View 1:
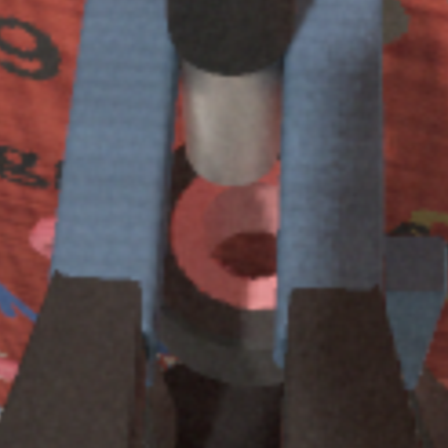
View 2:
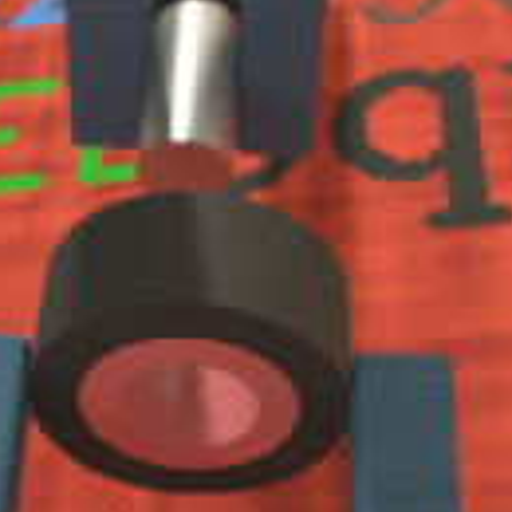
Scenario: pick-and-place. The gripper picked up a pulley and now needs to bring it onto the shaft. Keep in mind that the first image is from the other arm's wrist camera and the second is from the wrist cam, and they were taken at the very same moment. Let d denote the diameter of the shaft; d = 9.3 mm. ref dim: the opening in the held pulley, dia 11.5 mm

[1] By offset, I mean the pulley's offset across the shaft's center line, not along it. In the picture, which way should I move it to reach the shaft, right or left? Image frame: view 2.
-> left
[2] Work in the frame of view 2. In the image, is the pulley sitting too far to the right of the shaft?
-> Yes
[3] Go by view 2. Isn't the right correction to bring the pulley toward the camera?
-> No
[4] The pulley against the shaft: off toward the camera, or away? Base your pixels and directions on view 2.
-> toward the camera
